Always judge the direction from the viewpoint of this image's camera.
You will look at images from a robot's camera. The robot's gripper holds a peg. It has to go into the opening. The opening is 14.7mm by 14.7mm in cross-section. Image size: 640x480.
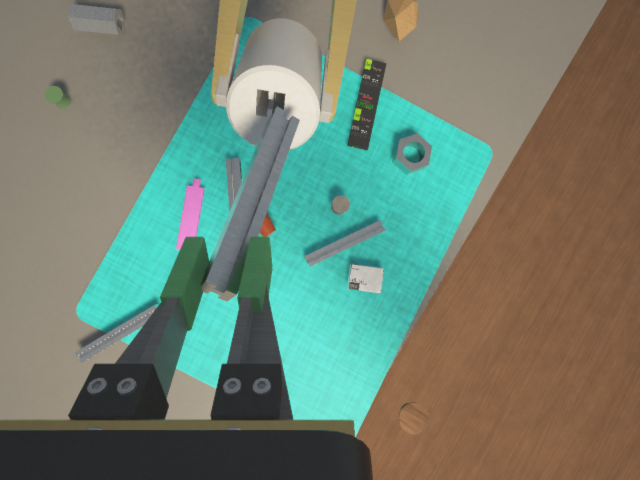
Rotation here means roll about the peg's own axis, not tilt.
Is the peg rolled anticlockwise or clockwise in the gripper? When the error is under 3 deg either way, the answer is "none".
clockwise
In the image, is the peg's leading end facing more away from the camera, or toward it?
away
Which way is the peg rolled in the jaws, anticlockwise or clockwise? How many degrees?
clockwise, 29 deg
